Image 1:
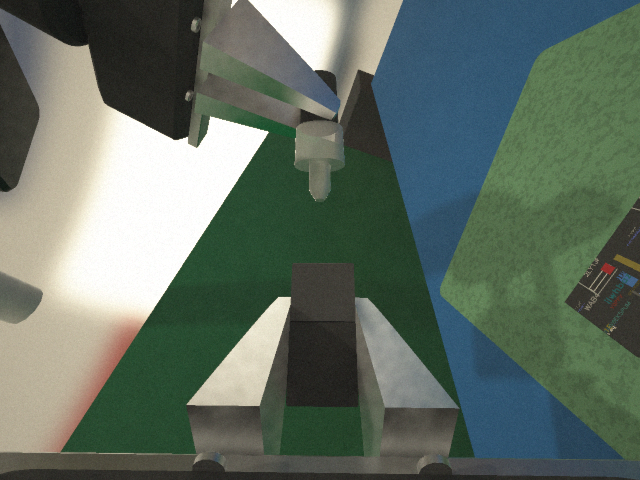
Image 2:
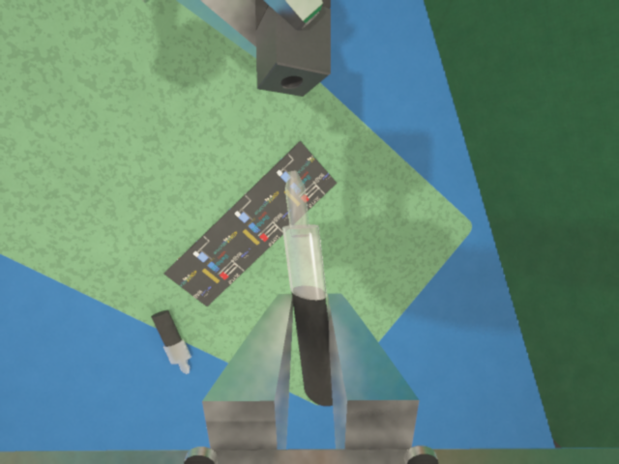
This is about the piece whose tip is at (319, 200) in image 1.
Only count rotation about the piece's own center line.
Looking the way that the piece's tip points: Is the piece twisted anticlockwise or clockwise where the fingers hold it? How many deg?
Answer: Clockwise, 26 deg
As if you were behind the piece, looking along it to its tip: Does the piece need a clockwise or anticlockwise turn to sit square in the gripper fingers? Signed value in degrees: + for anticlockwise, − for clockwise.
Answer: 26
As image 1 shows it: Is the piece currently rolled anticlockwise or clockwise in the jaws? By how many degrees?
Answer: Anticlockwise, 26 deg
